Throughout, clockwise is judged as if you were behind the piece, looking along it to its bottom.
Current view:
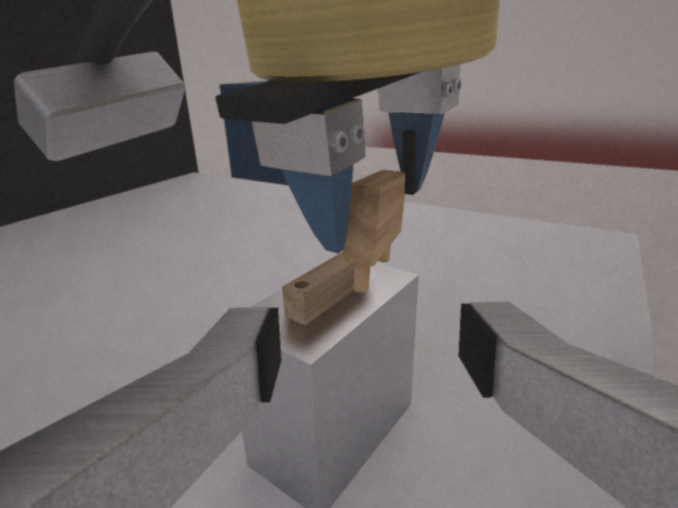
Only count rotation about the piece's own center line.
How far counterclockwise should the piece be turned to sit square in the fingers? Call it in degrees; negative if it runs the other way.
-18

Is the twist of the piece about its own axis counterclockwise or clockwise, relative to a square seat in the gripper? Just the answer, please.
counterclockwise
